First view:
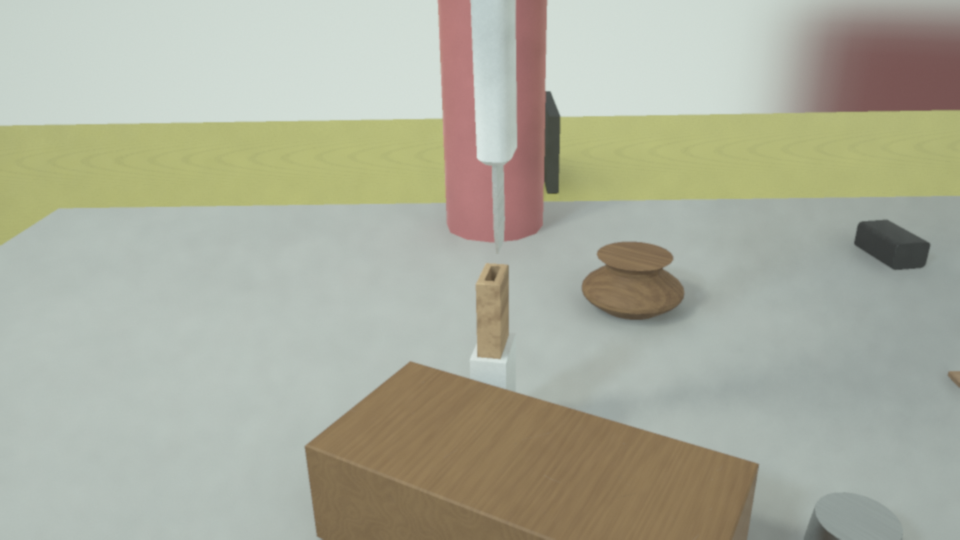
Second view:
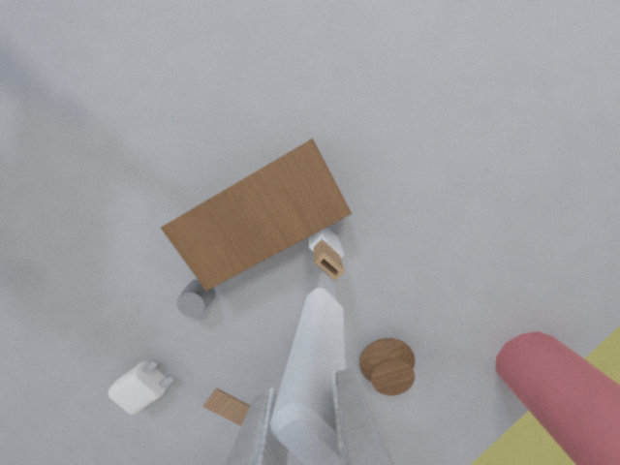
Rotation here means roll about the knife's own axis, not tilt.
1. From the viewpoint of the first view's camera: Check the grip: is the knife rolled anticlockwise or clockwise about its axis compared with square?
Anticlockwise
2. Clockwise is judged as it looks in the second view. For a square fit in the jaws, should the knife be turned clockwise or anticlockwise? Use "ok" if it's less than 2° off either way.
Clockwise
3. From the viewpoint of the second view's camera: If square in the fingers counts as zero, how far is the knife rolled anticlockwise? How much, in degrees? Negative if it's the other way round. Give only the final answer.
25.5
